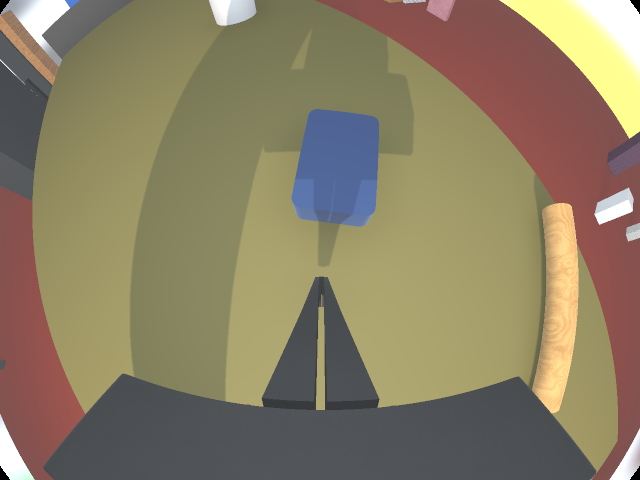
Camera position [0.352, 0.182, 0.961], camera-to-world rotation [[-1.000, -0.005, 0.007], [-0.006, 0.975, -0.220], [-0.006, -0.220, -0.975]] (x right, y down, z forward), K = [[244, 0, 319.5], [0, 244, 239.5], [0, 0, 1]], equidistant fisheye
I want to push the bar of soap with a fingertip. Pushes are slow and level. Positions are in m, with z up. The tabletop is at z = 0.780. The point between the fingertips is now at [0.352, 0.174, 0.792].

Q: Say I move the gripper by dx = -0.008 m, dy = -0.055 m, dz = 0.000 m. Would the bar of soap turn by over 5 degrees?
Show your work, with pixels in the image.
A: The push goes from [321, 281] to [332, 206].
In the image, it goes mostly up.
The center of mass is at [338, 164].
The push's line passes through the center of mass.
Pushing up, through the center of mass, slides it with almost no turn.
Answer: No.

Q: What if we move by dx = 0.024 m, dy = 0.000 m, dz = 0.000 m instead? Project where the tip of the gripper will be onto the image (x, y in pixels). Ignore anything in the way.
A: [286, 281]

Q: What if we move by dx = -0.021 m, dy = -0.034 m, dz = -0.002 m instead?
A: [350, 235]
